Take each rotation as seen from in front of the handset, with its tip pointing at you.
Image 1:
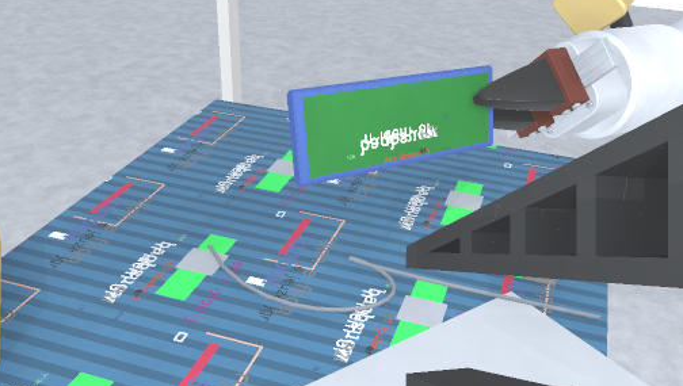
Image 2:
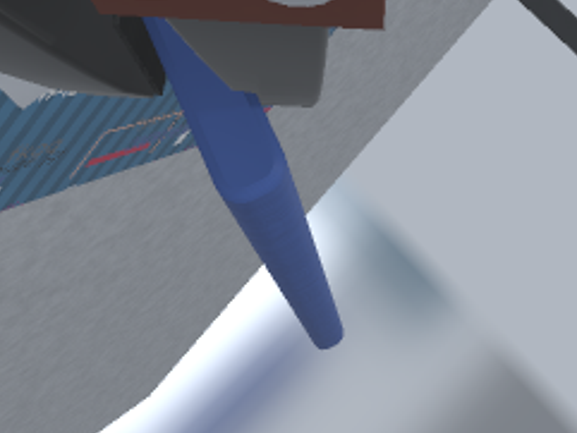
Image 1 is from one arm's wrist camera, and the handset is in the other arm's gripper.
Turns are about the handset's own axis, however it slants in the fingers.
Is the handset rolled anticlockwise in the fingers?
no
